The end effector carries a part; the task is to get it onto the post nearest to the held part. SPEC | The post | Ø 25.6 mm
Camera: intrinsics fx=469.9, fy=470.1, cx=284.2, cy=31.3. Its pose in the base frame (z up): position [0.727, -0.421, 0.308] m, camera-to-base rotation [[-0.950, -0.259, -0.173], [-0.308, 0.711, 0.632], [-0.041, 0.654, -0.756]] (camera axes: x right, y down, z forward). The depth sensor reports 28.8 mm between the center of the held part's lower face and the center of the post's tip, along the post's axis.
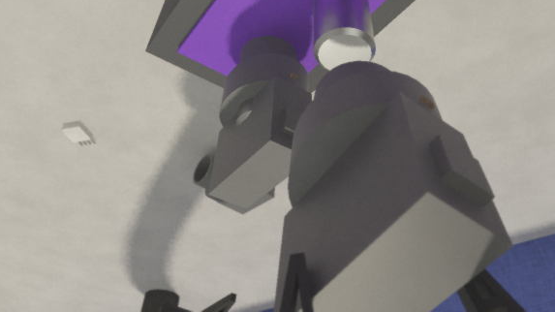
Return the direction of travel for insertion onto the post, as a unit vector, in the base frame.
[0.00, 0.00, -1.00]
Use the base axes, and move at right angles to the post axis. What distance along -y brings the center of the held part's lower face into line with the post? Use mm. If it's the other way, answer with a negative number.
-5.3
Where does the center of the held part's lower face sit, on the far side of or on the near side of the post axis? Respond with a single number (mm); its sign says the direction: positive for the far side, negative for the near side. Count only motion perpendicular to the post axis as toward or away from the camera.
-4.0
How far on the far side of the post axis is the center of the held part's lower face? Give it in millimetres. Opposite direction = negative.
-4.0
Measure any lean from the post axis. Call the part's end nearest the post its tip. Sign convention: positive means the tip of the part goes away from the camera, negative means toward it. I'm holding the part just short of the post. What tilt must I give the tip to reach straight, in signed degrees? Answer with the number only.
-18
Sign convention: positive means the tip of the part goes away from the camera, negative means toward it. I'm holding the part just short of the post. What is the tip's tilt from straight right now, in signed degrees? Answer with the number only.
18
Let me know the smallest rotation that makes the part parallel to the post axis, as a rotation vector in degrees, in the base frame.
[-16, -8, 0]
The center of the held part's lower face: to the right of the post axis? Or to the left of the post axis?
Right
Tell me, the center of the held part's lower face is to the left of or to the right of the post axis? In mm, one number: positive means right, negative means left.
+3.9
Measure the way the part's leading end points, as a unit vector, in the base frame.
[-0.14, 0.28, -0.95]
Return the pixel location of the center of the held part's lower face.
x=359, y=101
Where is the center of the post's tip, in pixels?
x=344, y=54
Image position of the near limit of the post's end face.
x=342, y=34
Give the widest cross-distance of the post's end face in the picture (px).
53
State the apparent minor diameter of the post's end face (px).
38
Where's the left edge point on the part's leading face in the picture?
x=314, y=104
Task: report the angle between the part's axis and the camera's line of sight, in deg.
31
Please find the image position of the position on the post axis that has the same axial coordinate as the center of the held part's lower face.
x=349, y=109
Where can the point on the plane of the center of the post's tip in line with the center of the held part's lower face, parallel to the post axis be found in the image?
x=353, y=46
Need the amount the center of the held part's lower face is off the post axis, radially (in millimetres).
5.6
